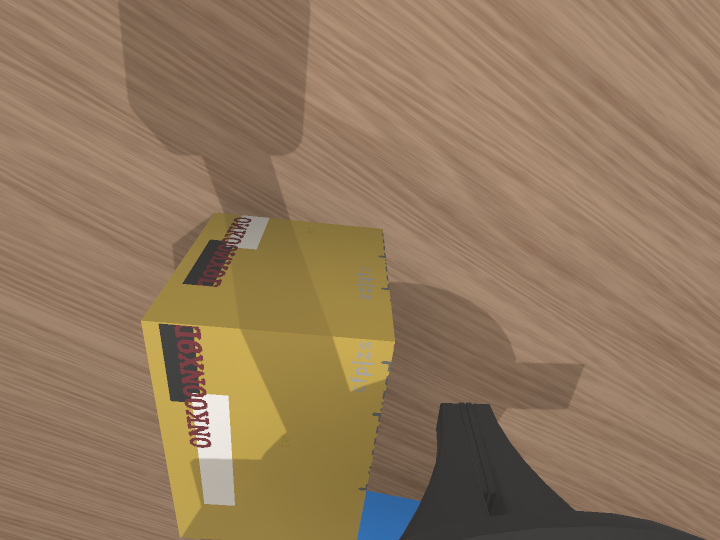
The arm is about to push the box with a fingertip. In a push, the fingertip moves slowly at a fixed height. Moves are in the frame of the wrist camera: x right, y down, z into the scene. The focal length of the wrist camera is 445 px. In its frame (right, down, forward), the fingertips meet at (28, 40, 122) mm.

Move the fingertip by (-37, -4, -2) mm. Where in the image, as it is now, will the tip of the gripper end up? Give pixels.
(326, 404)

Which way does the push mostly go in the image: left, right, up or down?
left

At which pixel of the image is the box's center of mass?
(284, 378)

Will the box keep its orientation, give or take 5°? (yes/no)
yes

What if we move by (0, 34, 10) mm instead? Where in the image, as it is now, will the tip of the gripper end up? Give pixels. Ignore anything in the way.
(454, 519)

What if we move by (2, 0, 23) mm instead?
(451, 392)

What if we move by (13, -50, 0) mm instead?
(509, 232)

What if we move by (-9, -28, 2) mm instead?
(428, 311)

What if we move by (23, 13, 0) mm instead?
(546, 462)

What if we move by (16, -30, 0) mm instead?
(520, 306)
